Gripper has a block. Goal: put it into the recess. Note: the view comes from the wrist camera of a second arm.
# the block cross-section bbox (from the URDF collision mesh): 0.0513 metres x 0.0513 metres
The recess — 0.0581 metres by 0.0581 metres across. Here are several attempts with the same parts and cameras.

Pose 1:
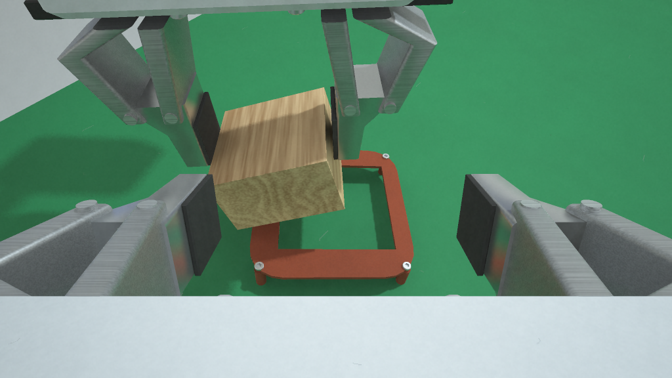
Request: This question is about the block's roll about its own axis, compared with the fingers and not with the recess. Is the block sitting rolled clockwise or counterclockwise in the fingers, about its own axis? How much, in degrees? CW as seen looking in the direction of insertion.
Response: 0°
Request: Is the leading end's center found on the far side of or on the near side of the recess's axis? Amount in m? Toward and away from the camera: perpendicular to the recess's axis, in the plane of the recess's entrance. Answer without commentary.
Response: 0.0003 m to the near side
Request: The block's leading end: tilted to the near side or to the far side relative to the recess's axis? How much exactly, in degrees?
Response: 0°
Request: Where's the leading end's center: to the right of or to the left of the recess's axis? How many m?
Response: 0.0230 m left
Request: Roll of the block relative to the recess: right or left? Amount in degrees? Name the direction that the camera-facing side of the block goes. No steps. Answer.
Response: 0°
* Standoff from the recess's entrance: 0.0175 m

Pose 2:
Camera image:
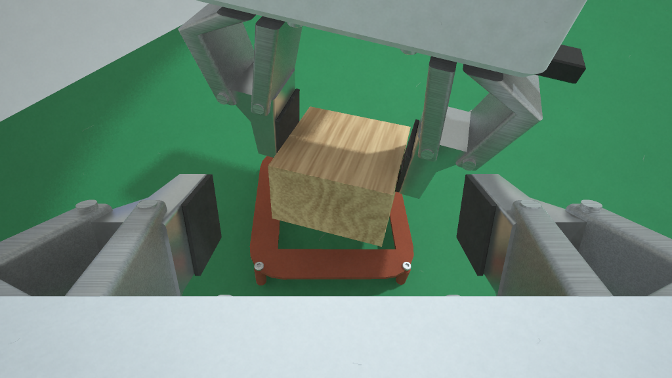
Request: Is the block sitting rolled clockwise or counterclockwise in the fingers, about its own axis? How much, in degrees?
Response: 0°
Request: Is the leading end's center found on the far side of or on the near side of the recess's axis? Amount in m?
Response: 0.0074 m to the near side
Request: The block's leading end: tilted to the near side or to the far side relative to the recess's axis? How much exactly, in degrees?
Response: 7° to the near side
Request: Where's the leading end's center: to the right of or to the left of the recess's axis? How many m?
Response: 0.0024 m right
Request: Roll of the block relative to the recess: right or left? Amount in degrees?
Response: 19° left
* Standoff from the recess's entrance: 0.0154 m

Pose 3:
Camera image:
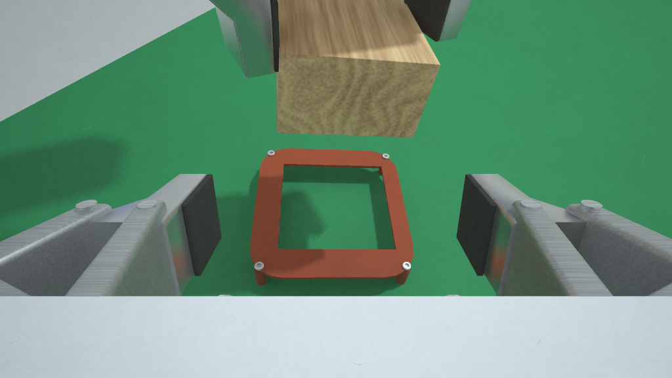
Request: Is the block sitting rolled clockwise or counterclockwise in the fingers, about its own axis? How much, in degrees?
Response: 21° clockwise
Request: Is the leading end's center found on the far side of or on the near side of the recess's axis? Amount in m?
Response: 0.0033 m to the far side
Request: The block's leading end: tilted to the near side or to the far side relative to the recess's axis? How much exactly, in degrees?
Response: 1° to the near side
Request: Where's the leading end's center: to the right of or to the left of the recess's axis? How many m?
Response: 0.0036 m left
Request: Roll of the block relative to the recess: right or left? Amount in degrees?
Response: 4° right
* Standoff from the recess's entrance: 0.0661 m

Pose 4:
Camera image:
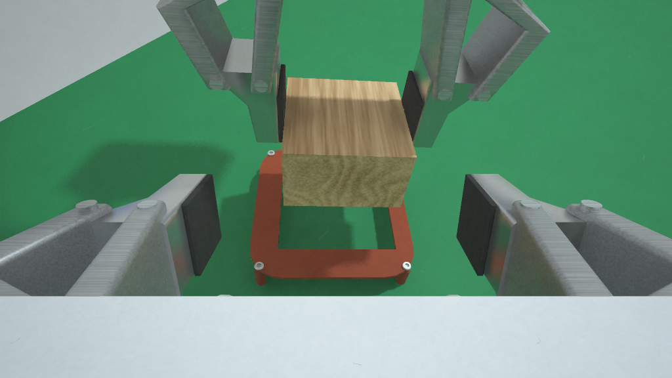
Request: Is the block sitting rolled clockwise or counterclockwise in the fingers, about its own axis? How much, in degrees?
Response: 0°
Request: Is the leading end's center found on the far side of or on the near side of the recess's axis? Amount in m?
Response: 0.0000 m
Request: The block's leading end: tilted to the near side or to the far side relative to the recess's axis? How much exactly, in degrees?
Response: 0°
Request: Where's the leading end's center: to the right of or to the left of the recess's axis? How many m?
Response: 0.0000 m
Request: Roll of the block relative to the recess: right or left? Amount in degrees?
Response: 0°
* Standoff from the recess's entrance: 0.0289 m

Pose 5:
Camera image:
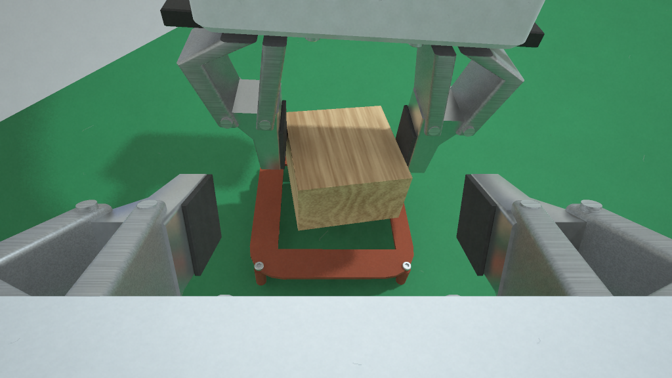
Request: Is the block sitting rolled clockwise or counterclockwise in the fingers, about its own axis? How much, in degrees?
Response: 9° counterclockwise
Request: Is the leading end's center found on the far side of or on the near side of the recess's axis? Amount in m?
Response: 0.0068 m to the far side
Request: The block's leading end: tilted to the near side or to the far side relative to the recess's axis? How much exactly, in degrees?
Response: 2° to the far side
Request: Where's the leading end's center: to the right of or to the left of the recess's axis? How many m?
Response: 0.0007 m right
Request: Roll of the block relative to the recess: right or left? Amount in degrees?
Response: 9° right
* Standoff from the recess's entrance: 0.0076 m

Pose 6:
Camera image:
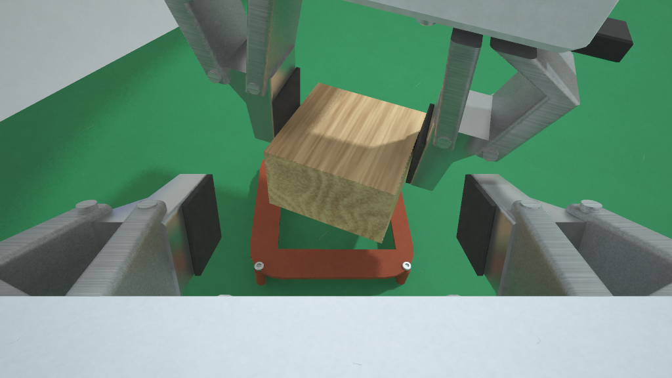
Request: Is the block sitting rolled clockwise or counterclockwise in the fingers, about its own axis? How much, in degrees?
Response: 4° clockwise
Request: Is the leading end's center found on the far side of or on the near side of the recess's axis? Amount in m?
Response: 0.0102 m to the near side
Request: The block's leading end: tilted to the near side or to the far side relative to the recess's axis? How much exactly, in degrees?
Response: 0°
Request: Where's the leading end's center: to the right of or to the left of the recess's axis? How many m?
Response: 0.0035 m right
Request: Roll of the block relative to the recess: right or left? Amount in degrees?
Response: 24° left
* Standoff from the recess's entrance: 0.0286 m

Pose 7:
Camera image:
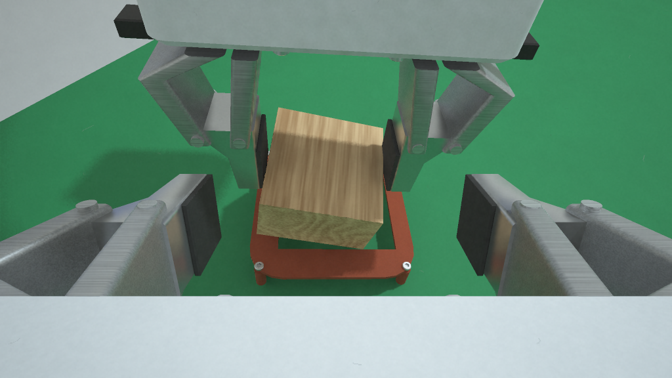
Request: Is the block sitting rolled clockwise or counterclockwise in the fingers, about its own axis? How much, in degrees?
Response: 5° clockwise
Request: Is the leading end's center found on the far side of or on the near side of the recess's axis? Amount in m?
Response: 0.0045 m to the near side
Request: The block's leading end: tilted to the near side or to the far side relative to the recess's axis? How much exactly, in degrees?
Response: 11° to the far side
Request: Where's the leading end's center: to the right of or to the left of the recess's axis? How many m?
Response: 0.0105 m left
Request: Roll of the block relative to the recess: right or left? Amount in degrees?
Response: 5° left
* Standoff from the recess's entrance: 0.0105 m

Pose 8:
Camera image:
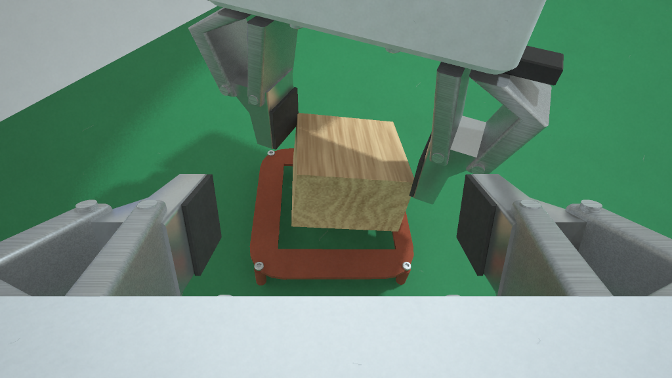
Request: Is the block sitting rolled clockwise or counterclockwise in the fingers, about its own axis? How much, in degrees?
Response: 28° counterclockwise
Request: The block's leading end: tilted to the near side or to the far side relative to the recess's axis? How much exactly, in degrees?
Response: 9° to the near side
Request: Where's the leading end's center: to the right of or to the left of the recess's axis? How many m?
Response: 0.0025 m right
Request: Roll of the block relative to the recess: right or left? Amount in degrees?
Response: 1° right
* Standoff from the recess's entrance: 0.0082 m
